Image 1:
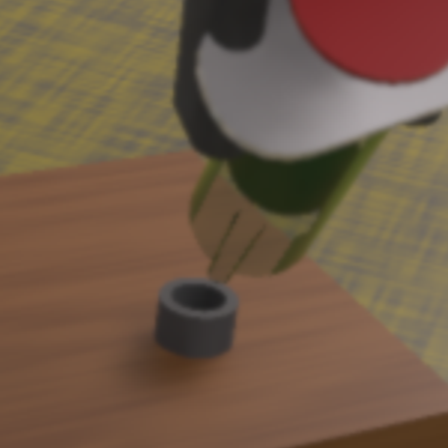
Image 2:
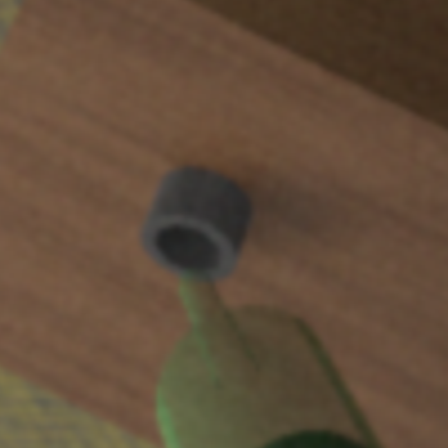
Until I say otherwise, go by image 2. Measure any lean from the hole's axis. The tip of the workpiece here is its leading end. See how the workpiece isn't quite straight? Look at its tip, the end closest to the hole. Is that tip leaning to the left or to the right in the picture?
Left

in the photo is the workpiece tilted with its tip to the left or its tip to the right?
left

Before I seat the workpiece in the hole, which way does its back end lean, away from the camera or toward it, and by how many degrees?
Toward the camera, by 38 degrees.

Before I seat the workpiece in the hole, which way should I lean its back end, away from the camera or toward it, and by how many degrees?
Away from the camera, by 38 degrees.

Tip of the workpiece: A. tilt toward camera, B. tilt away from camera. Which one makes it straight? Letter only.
A

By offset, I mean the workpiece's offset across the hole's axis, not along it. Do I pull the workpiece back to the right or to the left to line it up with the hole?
left

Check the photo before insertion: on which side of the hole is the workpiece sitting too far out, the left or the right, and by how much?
The right, 1.8 mm

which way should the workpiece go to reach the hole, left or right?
left

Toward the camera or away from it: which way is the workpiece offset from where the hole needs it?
Toward

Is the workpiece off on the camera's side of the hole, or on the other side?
the camera's side

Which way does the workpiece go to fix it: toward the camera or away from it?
Away from the camera, 5.5 mm.
